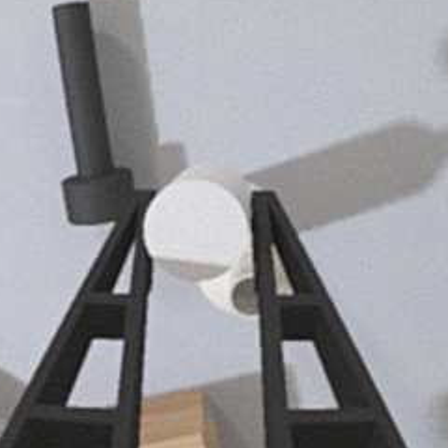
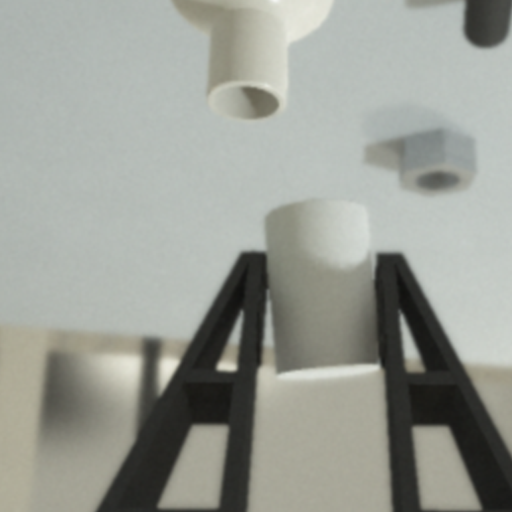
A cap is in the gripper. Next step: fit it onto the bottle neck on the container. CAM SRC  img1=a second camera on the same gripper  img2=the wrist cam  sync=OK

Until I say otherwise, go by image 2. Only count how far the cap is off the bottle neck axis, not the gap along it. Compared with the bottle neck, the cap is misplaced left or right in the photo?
Right
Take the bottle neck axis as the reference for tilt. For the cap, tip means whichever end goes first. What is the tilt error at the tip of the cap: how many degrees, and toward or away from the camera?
3° toward the camera
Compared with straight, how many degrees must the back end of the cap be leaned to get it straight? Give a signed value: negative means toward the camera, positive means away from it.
-3°
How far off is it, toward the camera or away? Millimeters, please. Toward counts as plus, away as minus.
-23 mm
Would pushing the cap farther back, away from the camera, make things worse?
Yes
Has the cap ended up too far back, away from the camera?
Yes
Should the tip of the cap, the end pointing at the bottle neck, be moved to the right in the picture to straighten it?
Yes
